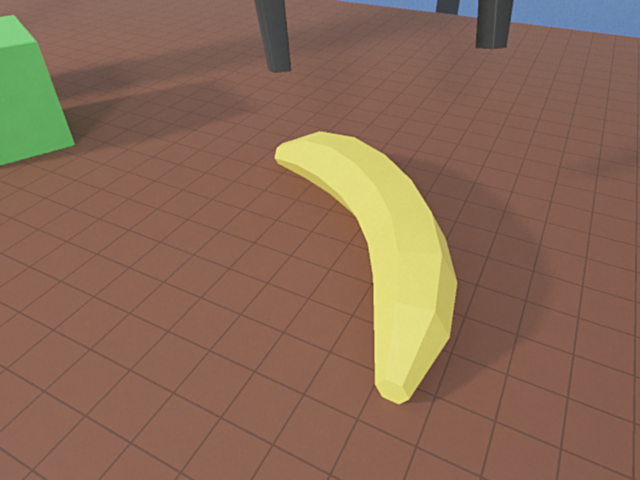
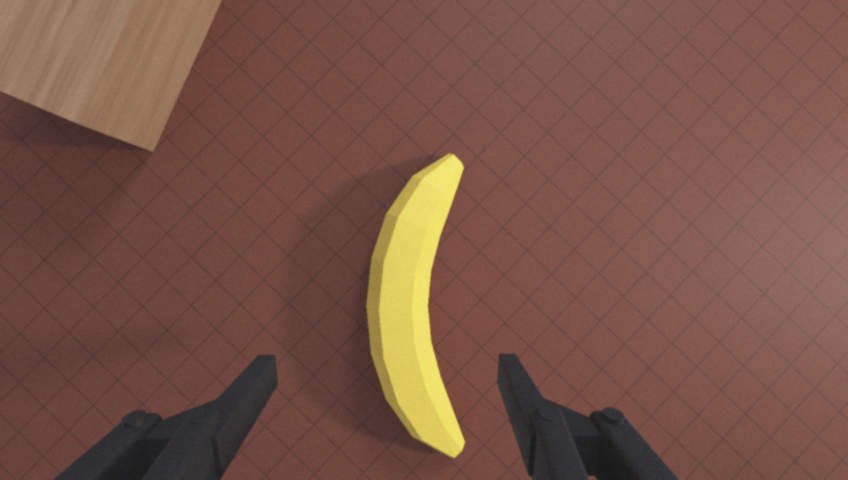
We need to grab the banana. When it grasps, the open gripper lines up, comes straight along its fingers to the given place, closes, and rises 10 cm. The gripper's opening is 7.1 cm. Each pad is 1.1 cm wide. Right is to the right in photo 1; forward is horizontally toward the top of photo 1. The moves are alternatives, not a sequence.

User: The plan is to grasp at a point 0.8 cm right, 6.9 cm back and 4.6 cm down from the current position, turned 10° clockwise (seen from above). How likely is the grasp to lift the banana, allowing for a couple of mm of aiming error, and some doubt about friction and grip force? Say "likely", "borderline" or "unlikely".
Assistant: borderline

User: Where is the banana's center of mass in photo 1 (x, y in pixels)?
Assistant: (374, 214)

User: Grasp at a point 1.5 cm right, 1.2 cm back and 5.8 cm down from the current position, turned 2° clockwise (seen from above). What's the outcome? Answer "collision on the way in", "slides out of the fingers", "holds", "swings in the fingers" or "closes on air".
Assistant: holds

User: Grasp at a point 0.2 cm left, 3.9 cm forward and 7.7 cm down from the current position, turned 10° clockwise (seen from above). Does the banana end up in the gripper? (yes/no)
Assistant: no

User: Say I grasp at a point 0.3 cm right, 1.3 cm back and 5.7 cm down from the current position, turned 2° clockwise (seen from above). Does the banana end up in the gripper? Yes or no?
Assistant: Yes
